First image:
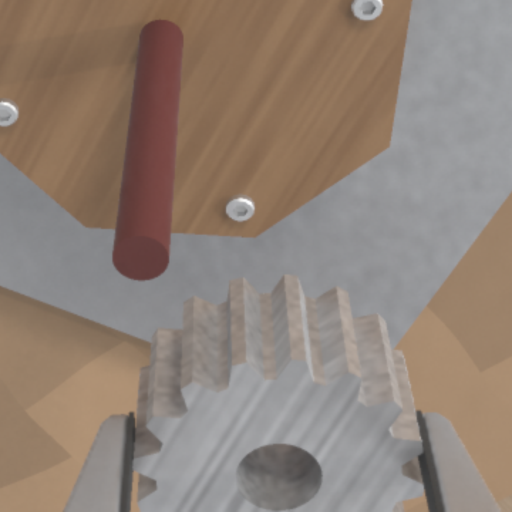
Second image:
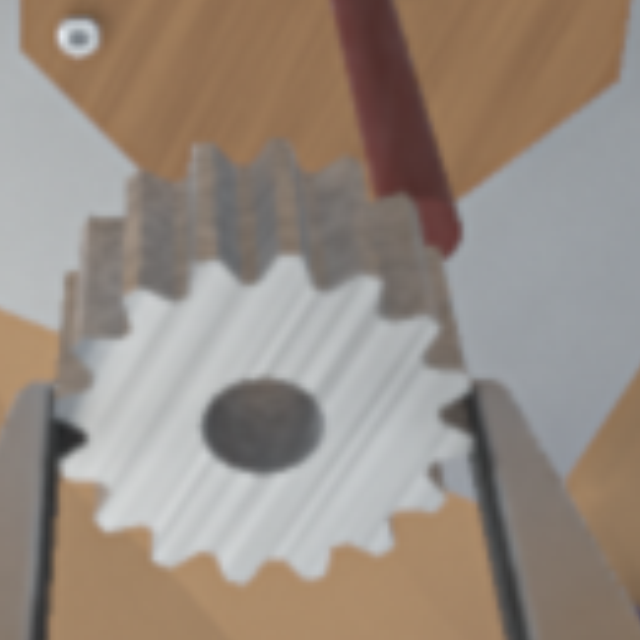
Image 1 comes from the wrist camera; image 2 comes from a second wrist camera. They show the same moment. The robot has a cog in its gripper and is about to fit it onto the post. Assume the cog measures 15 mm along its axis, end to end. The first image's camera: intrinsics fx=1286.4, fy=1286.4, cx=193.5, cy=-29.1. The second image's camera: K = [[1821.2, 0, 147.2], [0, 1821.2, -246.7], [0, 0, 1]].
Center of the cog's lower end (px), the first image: [272, 385]
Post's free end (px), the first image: [140, 258]
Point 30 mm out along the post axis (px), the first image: [123, 443]
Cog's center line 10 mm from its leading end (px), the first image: [276, 447]
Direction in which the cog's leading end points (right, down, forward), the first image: [0.01, -0.39, 0.92]
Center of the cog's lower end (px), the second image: [254, 298]
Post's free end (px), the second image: [423, 233]
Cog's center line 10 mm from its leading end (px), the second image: [260, 384]
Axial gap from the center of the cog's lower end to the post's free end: 16.7 mm
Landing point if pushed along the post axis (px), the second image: [243, 189]
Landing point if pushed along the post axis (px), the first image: [269, 288]

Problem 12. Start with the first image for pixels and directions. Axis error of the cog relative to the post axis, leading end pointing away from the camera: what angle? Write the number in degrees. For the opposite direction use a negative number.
5

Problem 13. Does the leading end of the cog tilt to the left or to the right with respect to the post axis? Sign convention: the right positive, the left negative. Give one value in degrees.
-1

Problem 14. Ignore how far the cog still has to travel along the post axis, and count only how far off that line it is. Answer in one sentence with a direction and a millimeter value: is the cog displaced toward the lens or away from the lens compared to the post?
It is displaced 4.3 mm away from the lens.

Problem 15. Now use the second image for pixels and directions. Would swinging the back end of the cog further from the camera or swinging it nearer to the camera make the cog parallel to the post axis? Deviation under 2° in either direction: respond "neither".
Nearer

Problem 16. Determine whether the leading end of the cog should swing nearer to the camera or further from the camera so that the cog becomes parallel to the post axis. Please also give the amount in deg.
5° further
